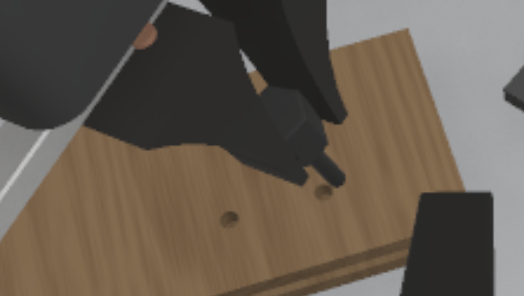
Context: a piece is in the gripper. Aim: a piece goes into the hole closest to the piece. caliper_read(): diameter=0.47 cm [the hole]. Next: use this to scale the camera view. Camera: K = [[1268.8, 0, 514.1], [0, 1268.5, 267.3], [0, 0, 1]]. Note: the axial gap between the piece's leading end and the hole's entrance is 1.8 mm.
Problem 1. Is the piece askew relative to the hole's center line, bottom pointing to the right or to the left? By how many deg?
Right, 11 deg
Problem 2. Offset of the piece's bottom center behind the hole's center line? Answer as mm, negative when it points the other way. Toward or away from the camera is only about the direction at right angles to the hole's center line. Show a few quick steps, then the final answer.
Bottom at (337,178), hole at (323,192)
Gap along the axis ≈ 1.8 mm
Pushed straight in, it lands at (338,182)
Its miss has a component of 5.3 px away from the viewer
Scale that way ≈ 3.54 px/mm
Offset = 5.3 / 3.54 = 1.5 mm
So: 1.5
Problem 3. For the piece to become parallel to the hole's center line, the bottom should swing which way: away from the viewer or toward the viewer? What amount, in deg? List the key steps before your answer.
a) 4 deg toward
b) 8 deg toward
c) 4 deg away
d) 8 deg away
Bottom at (337,178)
30 mm back along its center line: (296,136)
If it were straight, that would be at (316,111)
The difference has a component of 16.0 px toward the viewer
At about 3.8 px/mm, that's 16.0 / 3.8 = 4.2 mm
Its top leans asin(4.2 / 30) = 8° that way, so its bottom points away from the viewer
So: b
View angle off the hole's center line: 31 deg
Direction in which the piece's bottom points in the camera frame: [0.16, 0.24, 0.96]
